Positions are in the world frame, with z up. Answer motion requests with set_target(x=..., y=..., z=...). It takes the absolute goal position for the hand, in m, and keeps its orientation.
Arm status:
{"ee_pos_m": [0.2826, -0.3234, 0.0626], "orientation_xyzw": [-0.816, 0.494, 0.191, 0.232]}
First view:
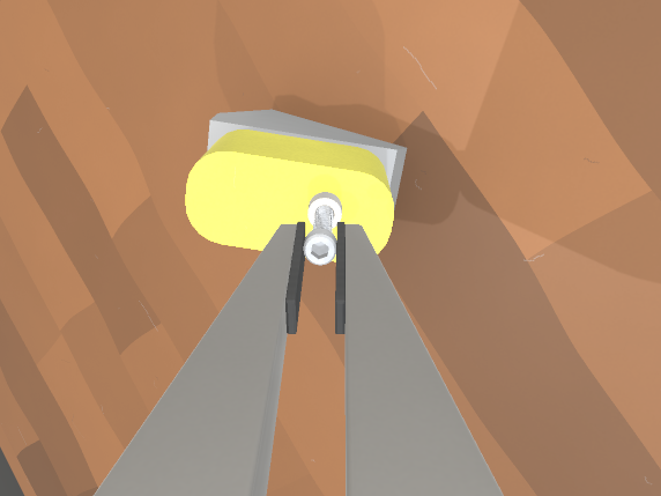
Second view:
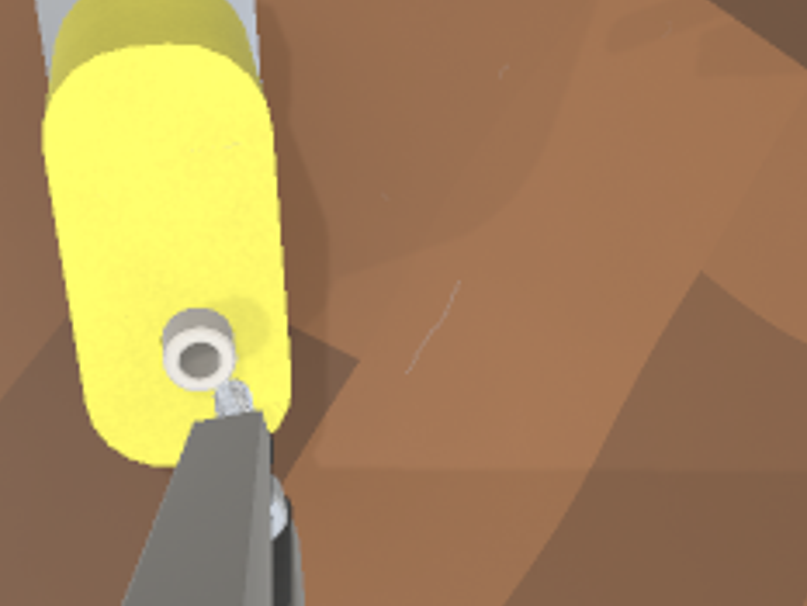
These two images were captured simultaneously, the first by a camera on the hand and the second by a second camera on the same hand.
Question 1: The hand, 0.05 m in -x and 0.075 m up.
set_target(x=0.2326, y=-0.3234, z=0.1376)
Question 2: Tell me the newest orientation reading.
[-0.816, 0.494, 0.191, 0.232]
